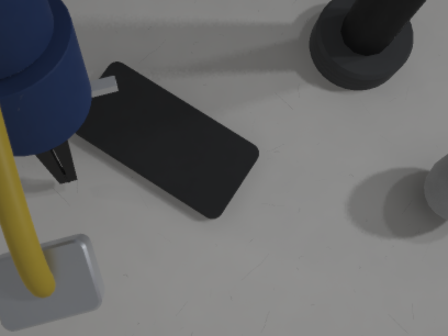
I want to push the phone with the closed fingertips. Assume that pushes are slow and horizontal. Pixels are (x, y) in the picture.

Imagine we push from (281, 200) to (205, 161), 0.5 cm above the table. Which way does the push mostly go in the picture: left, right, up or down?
left

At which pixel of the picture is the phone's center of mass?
(164, 139)

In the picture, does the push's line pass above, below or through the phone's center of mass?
Through it

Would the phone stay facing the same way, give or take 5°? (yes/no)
yes
